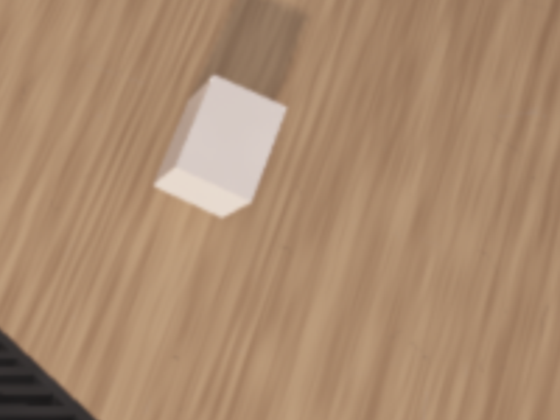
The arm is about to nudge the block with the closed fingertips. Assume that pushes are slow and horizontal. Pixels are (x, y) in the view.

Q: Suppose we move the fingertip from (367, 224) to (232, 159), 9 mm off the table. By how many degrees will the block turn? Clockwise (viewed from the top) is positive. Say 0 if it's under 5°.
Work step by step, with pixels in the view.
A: In the view, it goes mostly left.
The center of mass is at (217, 147). Projected to the push's height, it's at (213, 150).
The push's line passes through the center of mass.
Pushing left, through the center of mass, slides it with almost no turn.
Answer: 0
